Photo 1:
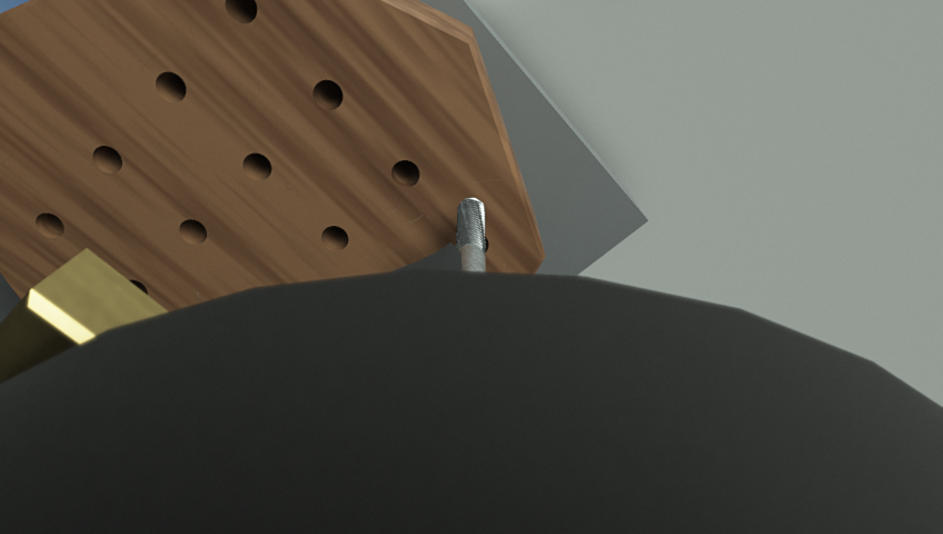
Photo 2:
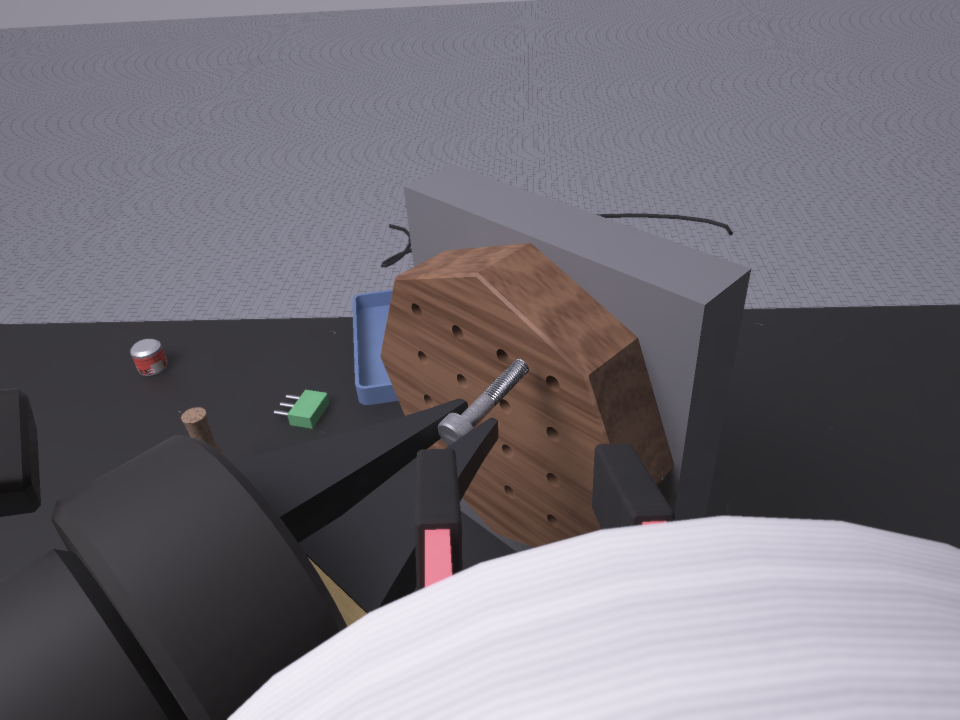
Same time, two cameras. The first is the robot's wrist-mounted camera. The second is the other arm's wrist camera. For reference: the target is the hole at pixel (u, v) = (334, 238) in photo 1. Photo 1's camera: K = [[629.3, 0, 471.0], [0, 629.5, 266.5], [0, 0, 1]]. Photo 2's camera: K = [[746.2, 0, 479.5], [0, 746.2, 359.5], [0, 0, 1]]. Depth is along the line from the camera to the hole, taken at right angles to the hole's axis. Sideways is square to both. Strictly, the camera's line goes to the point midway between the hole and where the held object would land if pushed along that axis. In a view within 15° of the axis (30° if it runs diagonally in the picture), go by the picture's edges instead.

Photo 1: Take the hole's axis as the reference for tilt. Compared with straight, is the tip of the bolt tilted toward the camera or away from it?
The tip is tilted 9° toward the camera.

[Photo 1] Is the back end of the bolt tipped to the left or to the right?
right

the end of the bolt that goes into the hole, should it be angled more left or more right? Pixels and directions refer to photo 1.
right

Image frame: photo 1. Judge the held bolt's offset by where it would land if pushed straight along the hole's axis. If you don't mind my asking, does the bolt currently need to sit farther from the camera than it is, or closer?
farther

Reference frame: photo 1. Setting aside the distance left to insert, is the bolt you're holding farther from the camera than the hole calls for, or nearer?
Nearer

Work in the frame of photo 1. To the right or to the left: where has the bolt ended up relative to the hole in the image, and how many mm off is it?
To the right, 27.5 mm

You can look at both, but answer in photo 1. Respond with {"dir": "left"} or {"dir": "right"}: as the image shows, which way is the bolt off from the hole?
{"dir": "right"}

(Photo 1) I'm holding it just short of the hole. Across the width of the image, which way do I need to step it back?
To the left.
